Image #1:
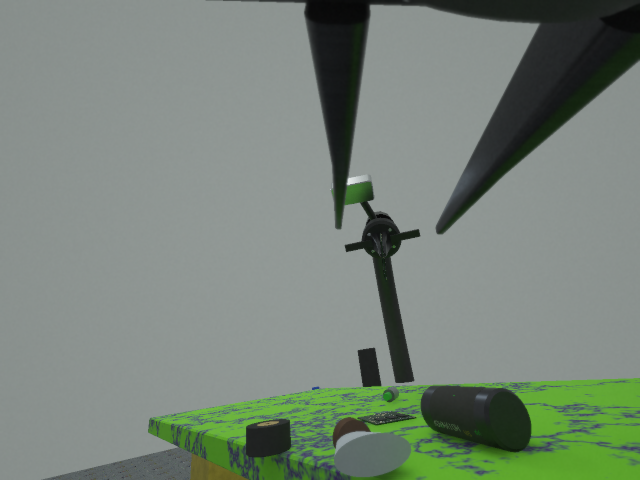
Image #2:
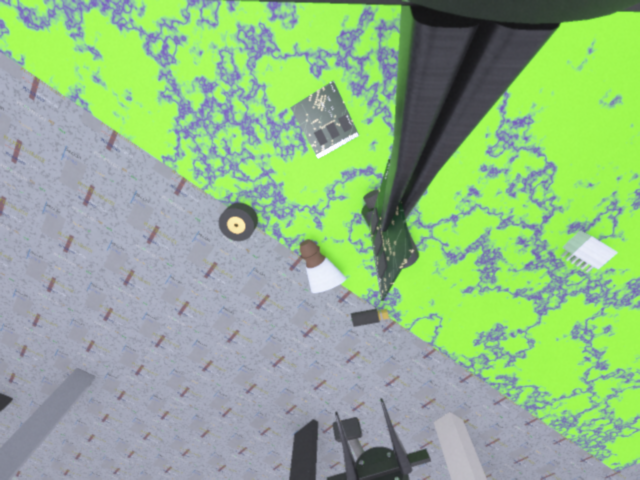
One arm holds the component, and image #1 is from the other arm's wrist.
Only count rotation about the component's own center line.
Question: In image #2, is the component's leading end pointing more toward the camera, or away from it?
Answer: away
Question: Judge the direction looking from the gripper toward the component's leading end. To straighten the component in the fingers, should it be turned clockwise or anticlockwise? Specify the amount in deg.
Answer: clockwise, 6°
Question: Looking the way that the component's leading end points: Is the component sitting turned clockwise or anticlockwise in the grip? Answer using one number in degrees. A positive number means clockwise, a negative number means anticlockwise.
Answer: -6
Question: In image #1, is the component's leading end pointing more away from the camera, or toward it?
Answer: toward
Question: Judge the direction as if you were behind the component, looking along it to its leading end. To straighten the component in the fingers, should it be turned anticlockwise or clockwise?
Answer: clockwise
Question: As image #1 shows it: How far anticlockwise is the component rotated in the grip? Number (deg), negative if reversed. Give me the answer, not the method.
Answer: -6
